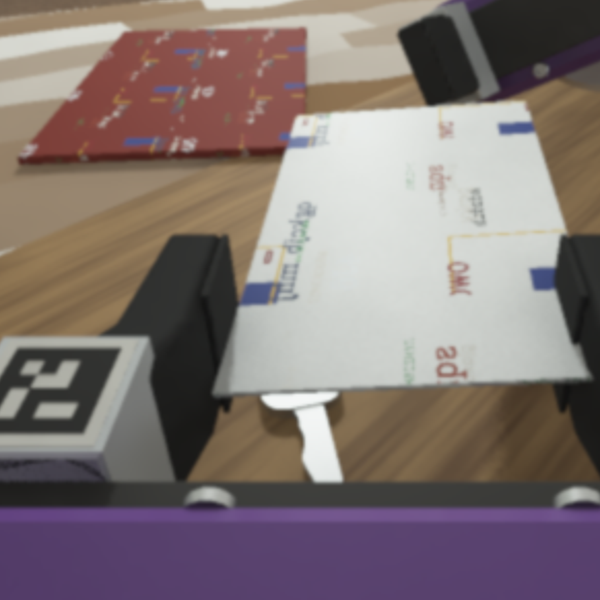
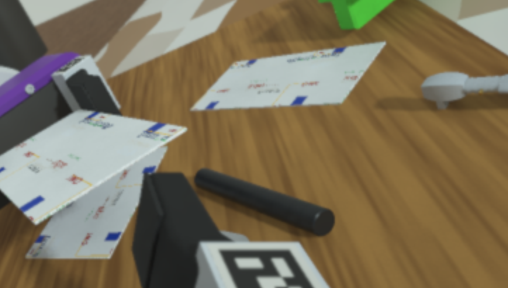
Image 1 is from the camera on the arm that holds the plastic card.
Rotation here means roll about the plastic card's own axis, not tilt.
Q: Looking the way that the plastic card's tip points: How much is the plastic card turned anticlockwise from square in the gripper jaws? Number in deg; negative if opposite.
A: +4.9
